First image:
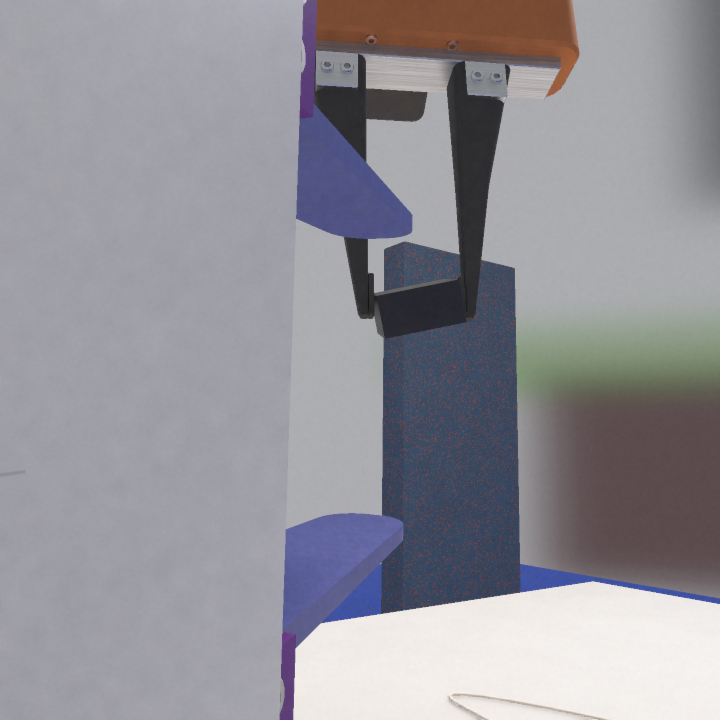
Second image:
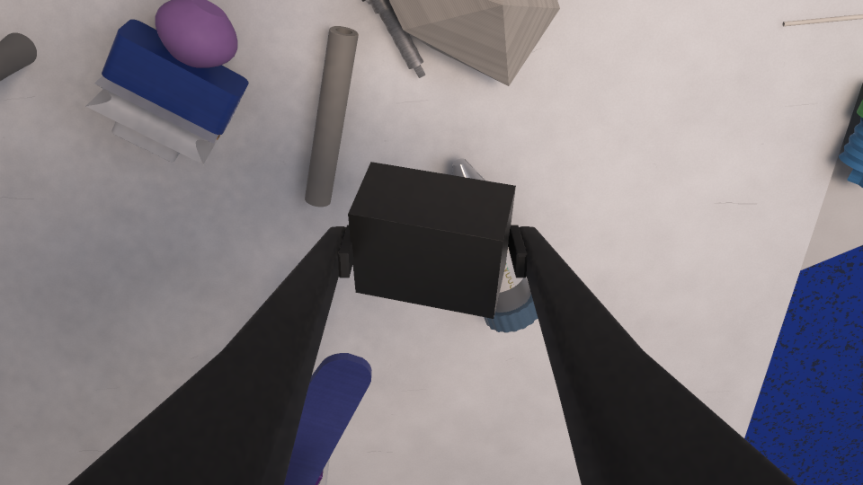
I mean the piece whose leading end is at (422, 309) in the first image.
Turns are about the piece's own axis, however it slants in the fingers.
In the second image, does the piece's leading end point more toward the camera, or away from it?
away
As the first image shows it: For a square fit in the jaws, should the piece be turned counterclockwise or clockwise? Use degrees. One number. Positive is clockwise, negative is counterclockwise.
13
